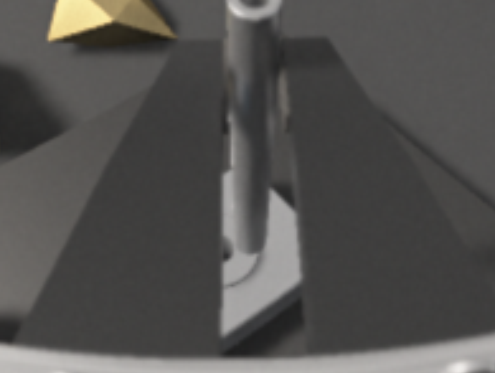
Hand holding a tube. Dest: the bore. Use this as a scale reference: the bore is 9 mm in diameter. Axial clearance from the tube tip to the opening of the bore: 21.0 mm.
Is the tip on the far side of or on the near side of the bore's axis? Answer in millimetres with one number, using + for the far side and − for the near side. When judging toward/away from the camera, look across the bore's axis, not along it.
-6.2
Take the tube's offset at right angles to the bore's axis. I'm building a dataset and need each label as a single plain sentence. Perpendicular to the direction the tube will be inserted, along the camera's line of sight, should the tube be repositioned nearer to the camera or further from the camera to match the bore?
It should be repositioned further from the camera.
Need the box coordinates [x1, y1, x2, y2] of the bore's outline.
[199, 234, 234, 264]
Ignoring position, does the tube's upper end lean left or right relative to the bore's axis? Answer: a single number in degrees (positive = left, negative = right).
0
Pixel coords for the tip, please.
[250, 240]
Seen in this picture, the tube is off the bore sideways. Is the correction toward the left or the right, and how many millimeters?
Toward the left, 8.2 mm
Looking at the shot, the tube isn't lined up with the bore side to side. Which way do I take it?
Left
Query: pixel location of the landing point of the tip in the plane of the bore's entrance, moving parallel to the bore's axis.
[249, 269]
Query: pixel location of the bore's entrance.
[216, 249]
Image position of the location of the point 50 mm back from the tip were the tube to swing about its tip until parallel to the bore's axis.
[252, 137]
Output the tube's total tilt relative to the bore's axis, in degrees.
0 degrees
